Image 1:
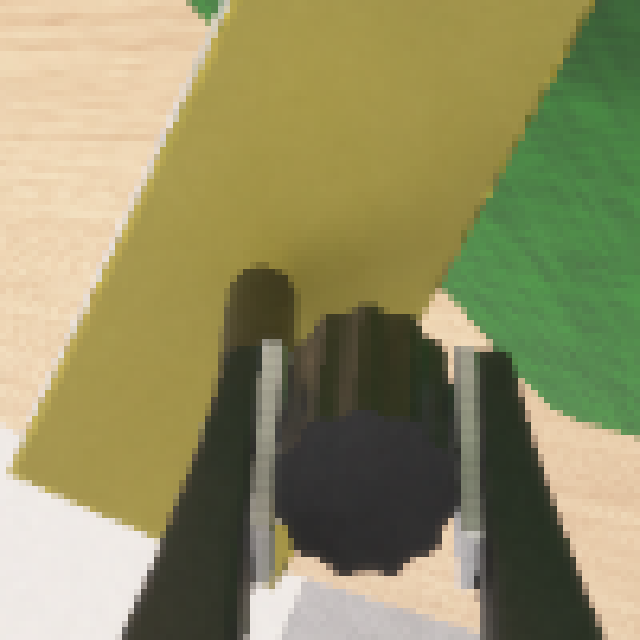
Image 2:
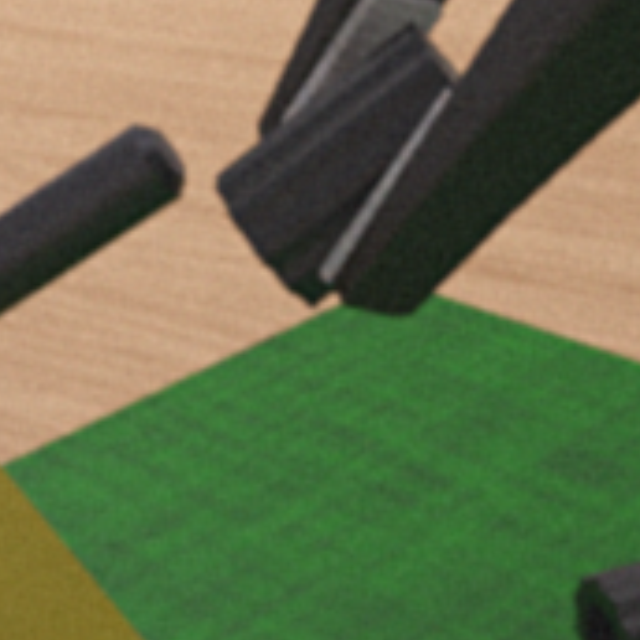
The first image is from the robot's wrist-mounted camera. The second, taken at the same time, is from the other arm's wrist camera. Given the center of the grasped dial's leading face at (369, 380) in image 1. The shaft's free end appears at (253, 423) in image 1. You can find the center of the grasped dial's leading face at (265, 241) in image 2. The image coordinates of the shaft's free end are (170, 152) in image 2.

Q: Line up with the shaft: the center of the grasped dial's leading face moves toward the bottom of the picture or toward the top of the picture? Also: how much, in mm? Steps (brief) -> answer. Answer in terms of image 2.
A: Leading end at (265, 241), shaft at (170, 152)
Gap along the axis ≈ 3.8 mm
Pushed straight on, it lands at (232, 263)
Its miss has a component of 126.9 px toward the bottom of the picture
Scale that way ≈ 10.56 px/mm
Offset = 126.9 / 10.56 = 12.0 mm
=> Up, 12.0 mm

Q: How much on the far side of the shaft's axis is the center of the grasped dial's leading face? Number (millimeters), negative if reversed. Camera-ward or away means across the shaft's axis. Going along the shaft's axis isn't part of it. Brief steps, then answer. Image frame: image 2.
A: Image 2: leading end at (265, 241), shaft at (170, 152)
Image 1: leading end at (369, 380), shaft at (253, 423)
Let g be the gap along the axis, d the offset away from image 2's camera, and s the offset downward in image 2
s ≈ 12.0 mm
In image 2 it looks 2.8 mm out along the axis: 0.98 g + 0.22 d - 0.01 s = 2.8
In image 1 it looks 10.7 mm across the axis (right is positive): -0.77 d + 0.64 s = 10.7
Solving: g = 3.9 mm, d = -3.9 mm
=> -3.9

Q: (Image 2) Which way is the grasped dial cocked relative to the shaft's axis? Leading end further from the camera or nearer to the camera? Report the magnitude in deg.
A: 0°

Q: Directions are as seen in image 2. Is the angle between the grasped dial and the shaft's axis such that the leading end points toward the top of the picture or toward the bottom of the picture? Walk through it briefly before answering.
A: Leading end at (265, 241)
10 mm back along its center line: (349, 176)
If it were straight, that would be at (354, 183)
The difference has a component of 8.7 px toward the top of the picture
At about 10.87 px/mm, that's 8.7 / 10.87 = 0.8 mm
Its back end leans asin(0.8 / 10) = 5° that way, so its leading end points toward the bottom of the picture
=> Down
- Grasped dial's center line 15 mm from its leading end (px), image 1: (366, 449)
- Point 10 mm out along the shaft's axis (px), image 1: (250, 464)
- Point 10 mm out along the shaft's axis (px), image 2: (255, 95)
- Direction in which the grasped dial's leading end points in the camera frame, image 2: [-0.77, 0.62, 0.17]
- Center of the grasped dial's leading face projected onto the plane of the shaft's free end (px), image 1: (367, 366)

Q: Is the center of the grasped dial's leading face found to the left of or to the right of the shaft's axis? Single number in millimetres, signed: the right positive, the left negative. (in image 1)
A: +11.3

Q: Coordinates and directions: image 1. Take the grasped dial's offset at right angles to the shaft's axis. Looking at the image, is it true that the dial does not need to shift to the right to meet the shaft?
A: Yes
